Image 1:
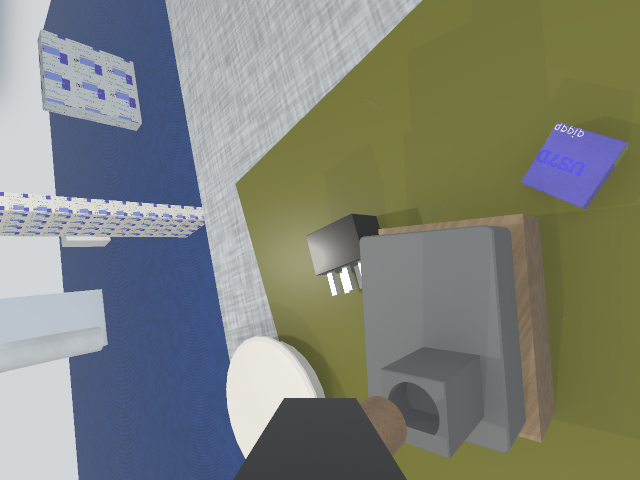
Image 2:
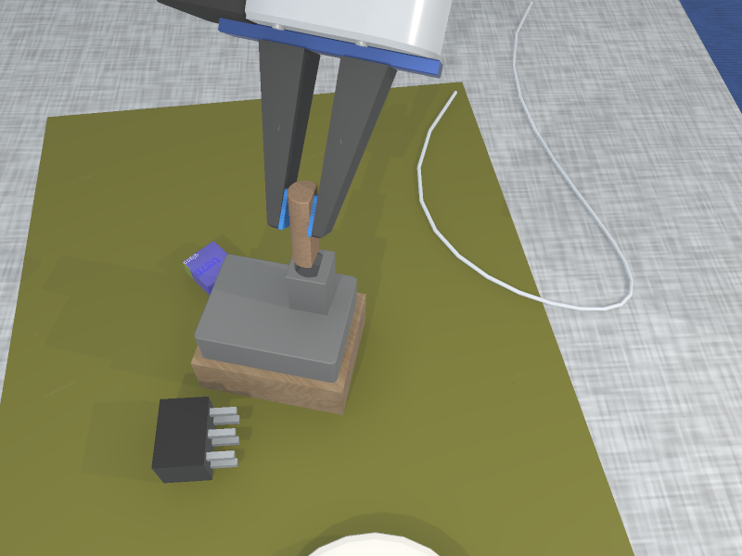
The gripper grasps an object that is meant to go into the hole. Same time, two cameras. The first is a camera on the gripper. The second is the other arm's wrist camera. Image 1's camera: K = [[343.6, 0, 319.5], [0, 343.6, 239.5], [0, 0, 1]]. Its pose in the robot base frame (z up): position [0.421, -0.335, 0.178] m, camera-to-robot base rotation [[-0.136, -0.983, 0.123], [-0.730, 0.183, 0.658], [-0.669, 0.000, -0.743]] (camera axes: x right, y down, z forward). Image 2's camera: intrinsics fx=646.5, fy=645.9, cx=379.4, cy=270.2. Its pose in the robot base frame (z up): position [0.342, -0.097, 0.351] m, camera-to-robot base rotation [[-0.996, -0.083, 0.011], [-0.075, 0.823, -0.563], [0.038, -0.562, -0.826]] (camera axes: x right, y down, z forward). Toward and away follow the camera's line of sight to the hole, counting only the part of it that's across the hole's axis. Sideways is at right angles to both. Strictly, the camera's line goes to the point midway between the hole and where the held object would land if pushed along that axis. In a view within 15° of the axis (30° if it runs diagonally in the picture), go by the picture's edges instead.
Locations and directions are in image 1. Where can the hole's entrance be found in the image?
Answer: (412, 410)

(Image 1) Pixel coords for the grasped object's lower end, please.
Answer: (383, 422)

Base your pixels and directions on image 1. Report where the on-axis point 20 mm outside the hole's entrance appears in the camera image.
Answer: (374, 440)

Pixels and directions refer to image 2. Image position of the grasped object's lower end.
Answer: (307, 256)

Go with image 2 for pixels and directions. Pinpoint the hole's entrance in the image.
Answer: (310, 264)

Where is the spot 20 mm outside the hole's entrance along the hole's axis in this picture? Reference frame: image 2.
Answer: (308, 239)

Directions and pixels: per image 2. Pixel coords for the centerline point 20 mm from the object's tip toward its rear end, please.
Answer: (305, 229)

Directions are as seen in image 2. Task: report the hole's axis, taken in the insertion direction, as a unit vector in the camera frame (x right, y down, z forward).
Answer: [-0.04, 0.56, 0.83]

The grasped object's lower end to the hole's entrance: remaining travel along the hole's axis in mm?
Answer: 10.7 mm

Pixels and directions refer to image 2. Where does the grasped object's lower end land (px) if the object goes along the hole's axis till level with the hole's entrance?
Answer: (308, 269)

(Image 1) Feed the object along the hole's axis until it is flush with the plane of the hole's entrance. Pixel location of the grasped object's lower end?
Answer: (402, 407)

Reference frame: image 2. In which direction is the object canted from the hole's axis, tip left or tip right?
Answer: Left

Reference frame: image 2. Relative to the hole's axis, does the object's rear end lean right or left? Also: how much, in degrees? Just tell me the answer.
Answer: 1.6 degrees right

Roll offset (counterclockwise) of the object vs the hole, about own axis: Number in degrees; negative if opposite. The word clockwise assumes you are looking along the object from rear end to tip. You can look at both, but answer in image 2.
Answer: -4.1

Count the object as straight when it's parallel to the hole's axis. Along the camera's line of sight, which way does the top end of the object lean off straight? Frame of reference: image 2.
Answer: Away from the camera

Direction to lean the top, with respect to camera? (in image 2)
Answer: Toward the camera.

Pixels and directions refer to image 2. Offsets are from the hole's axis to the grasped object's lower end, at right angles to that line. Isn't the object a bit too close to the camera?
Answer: Yes

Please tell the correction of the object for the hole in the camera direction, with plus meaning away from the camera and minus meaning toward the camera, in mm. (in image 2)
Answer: +3.1 mm
